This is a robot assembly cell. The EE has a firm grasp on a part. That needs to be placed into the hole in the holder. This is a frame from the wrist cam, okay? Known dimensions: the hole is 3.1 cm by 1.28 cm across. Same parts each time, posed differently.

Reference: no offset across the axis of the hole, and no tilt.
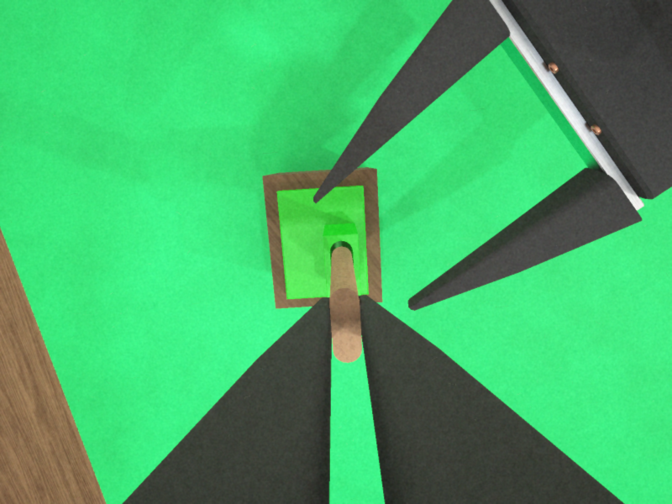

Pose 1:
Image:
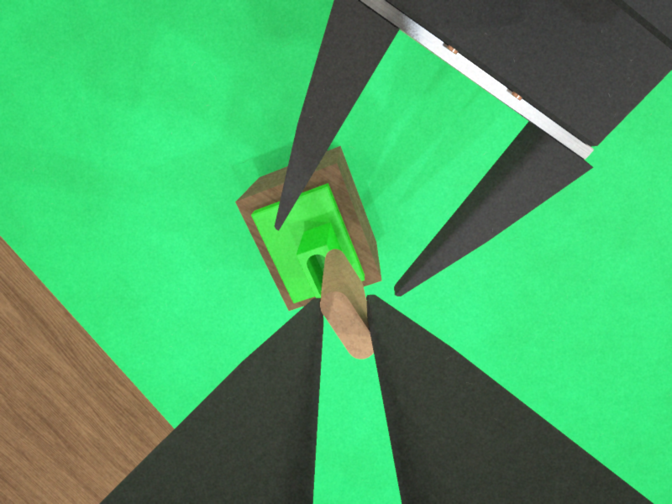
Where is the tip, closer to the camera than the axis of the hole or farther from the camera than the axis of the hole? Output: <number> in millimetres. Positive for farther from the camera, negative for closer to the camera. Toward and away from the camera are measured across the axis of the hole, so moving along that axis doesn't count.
-15.1
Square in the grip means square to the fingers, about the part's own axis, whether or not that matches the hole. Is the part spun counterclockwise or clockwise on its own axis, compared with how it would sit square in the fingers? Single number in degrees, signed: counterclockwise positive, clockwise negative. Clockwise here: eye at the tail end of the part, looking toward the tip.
28.5
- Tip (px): (344, 272)
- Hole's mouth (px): (323, 277)

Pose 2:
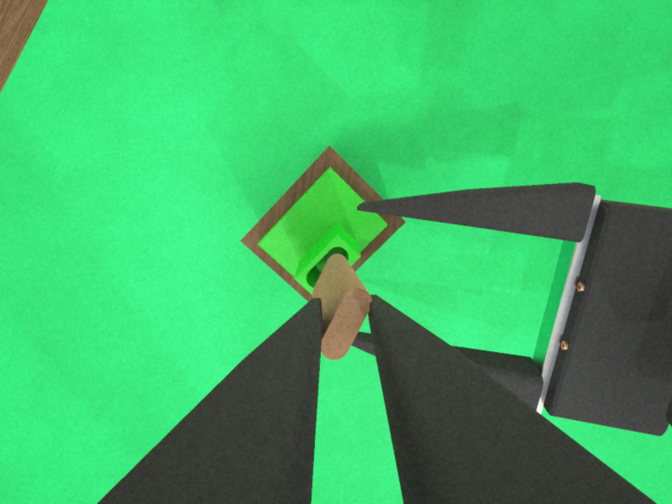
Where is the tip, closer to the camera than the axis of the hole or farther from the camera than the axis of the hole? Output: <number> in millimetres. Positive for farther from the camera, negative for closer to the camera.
-1.6
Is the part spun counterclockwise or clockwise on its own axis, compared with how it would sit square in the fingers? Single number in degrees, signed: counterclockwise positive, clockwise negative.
-30.5
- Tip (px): (329, 278)
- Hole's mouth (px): (327, 267)

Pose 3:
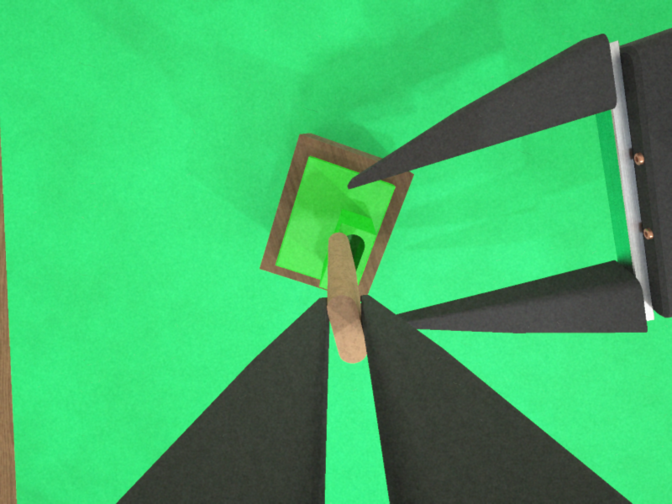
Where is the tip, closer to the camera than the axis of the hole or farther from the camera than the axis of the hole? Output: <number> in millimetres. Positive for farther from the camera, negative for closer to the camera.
-2.6
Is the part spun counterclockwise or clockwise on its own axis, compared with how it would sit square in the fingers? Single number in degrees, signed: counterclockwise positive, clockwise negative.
9.6
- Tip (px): (342, 257)
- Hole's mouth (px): (347, 261)

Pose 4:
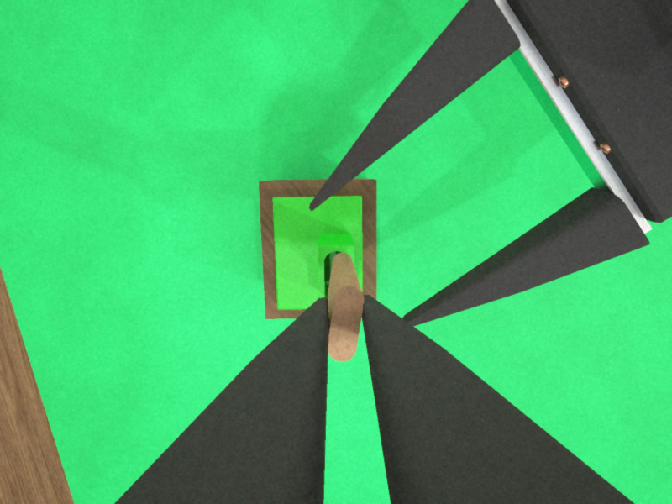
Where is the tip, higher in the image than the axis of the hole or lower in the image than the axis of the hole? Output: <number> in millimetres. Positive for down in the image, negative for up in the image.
-0.5
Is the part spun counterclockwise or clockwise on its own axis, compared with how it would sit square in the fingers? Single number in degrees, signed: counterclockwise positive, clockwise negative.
-11.6
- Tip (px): (340, 278)
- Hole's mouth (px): (336, 279)

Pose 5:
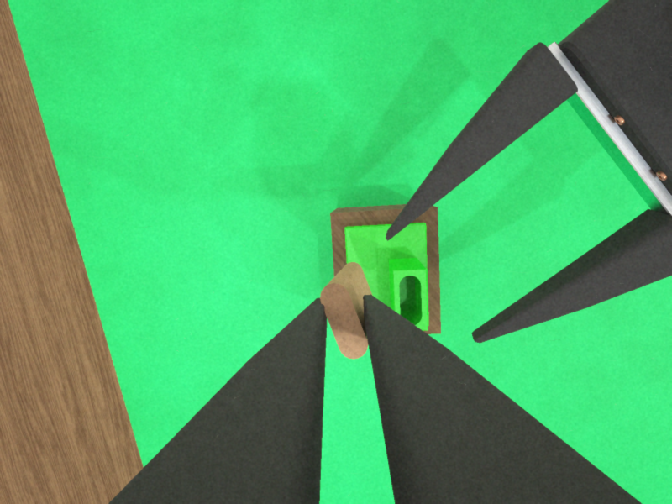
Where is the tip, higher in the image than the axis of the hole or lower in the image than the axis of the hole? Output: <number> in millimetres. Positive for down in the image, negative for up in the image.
-13.5
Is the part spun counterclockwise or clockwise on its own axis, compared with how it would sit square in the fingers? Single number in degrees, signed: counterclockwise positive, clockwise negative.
17.9
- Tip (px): (358, 287)
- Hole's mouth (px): (410, 300)

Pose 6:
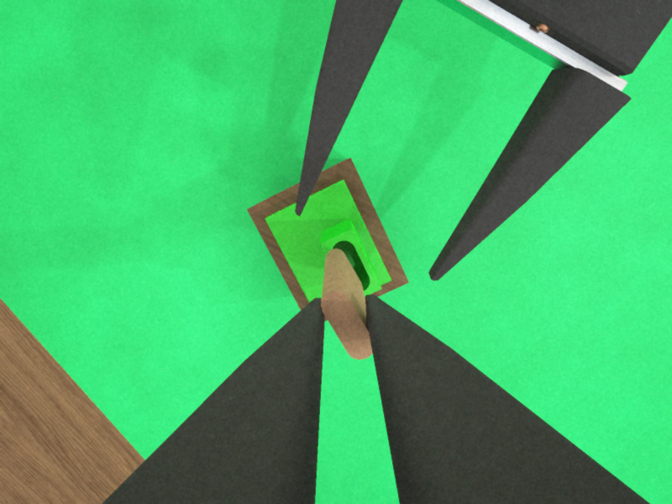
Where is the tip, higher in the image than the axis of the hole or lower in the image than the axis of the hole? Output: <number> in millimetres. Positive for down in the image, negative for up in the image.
2.1
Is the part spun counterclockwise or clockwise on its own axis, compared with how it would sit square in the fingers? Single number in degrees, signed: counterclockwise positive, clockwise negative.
25.7
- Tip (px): (344, 272)
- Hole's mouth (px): (351, 266)
